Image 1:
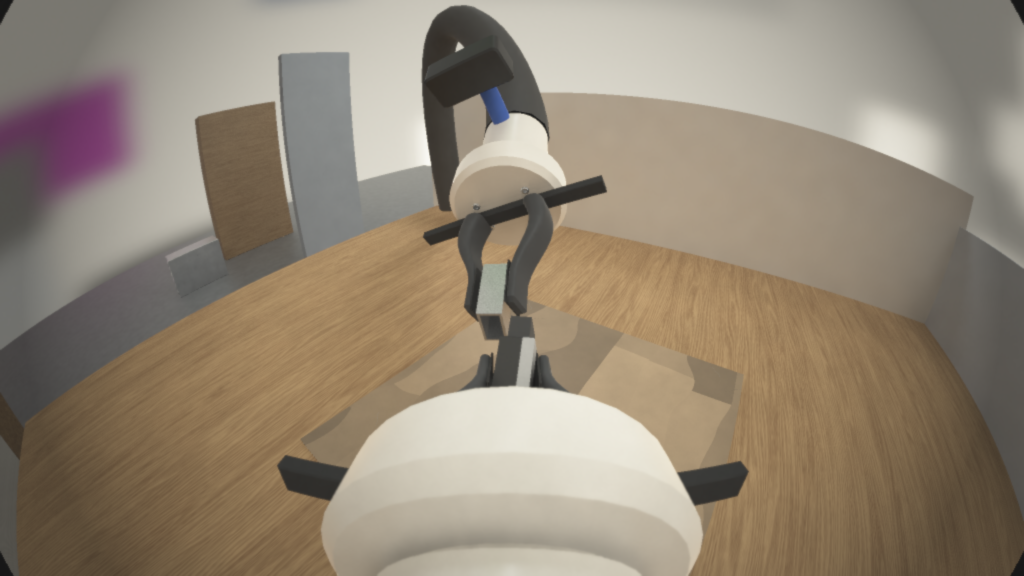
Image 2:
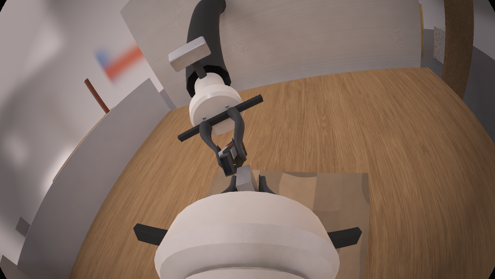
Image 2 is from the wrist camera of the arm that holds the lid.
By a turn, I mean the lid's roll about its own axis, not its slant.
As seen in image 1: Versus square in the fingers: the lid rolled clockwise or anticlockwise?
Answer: Clockwise
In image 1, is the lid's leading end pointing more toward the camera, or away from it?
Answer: Toward
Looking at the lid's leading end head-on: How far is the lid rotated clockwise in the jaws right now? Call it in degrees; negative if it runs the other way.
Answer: +19.6
